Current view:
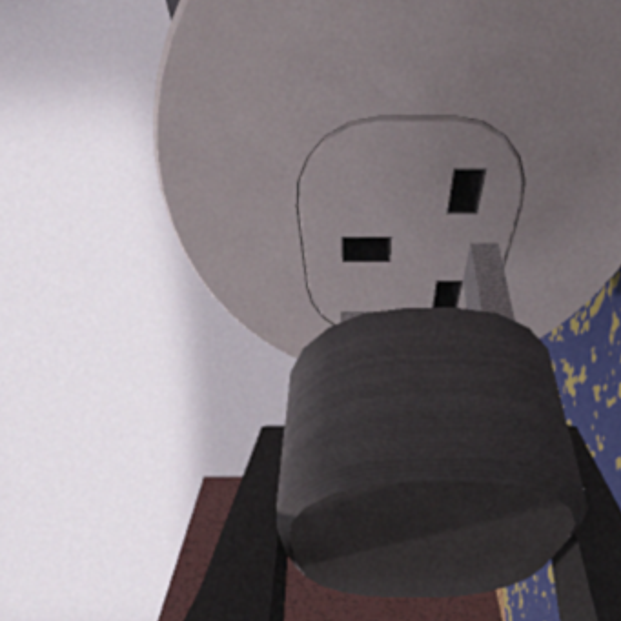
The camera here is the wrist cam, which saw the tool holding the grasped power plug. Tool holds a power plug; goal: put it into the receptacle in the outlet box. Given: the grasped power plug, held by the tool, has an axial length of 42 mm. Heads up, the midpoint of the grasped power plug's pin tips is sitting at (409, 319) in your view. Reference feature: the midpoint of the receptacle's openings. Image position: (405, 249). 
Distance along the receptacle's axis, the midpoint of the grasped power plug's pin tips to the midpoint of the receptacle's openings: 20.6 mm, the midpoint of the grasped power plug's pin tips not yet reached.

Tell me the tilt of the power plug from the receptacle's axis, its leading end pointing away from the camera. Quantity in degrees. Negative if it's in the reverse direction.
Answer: 2

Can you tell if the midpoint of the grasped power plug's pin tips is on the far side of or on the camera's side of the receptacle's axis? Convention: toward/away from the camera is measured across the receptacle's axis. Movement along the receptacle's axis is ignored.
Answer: camera's side

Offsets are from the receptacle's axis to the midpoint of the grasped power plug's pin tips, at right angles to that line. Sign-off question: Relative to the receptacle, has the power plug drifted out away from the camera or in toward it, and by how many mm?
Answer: In toward the camera, 2.2 mm
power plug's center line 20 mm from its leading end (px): (415, 413)
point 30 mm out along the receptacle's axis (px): (413, 371)
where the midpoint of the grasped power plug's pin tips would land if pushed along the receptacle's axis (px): (404, 239)
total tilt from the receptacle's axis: 2 deg
